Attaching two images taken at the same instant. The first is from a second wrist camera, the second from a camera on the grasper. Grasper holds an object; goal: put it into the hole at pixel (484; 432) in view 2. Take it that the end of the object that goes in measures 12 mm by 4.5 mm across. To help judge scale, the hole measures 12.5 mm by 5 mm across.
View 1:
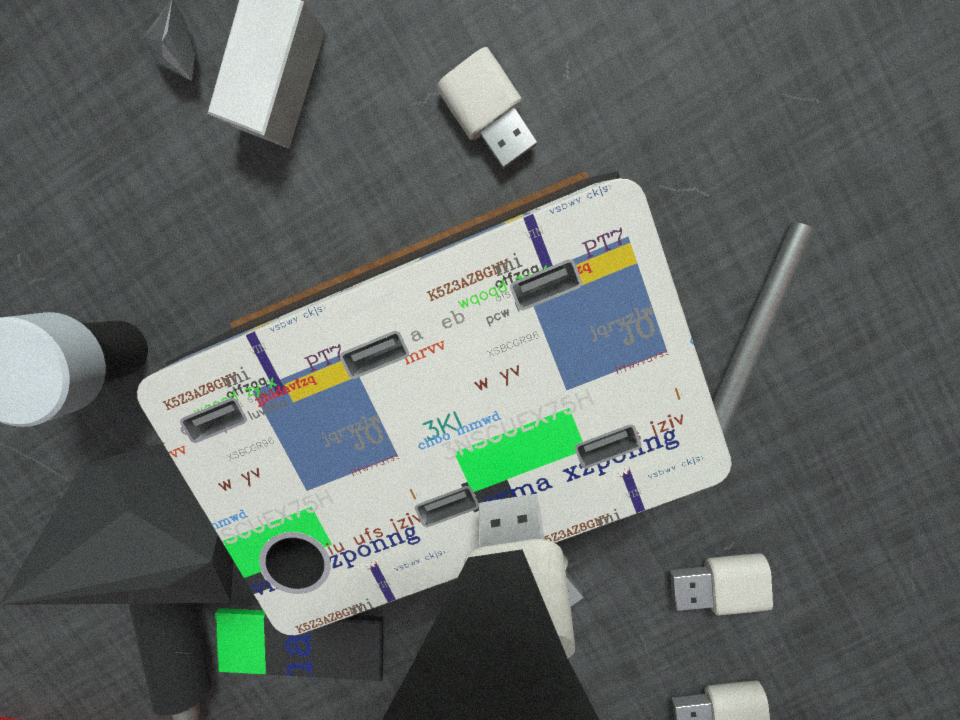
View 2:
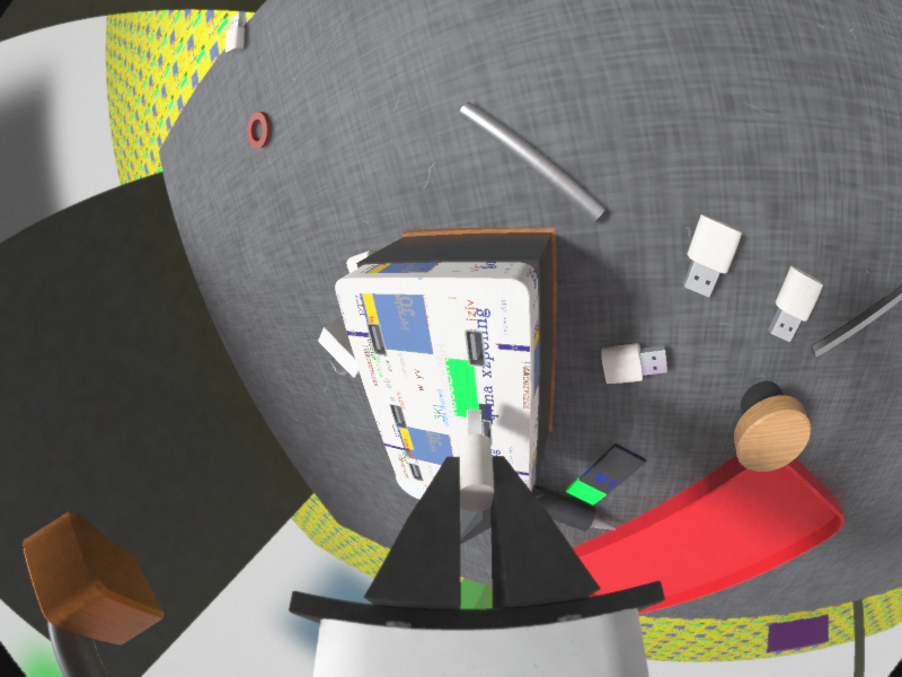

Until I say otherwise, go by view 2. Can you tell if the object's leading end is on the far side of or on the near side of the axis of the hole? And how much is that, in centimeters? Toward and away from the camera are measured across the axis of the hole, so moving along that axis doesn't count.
Near side, 1.35 cm

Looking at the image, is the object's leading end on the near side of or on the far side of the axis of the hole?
Near side

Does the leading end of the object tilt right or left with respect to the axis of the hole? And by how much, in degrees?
Left, 21°

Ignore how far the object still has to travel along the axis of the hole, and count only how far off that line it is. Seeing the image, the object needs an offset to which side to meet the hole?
The right

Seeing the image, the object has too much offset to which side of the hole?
The left

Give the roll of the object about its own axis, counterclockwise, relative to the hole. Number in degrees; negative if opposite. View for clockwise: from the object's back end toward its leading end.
-8

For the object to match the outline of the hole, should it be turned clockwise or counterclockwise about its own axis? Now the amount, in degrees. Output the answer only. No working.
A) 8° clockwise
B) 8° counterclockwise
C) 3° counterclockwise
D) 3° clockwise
B
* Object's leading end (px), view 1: (509, 504)
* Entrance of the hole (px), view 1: (446, 506)
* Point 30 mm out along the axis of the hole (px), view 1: (437, 599)
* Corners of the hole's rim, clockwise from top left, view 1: (416, 507), (468, 487), (477, 506), (425, 525)
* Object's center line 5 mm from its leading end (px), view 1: (511, 525)
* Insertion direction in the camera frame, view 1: [0.00, -0.25, 0.97]
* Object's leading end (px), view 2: (473, 420)
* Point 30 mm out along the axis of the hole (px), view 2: (456, 495)
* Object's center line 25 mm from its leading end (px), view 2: (475, 485)
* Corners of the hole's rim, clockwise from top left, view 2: (476, 419), (489, 421), (491, 444), (479, 442)
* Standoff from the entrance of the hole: 0.87 cm
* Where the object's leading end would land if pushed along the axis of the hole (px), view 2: (481, 404)
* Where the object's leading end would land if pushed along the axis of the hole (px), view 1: (507, 483)

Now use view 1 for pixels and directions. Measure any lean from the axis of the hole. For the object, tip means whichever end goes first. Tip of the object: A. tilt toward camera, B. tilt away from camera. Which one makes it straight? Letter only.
B

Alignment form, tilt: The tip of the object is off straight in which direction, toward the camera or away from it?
The tip is off straight by 21° toward the camera.
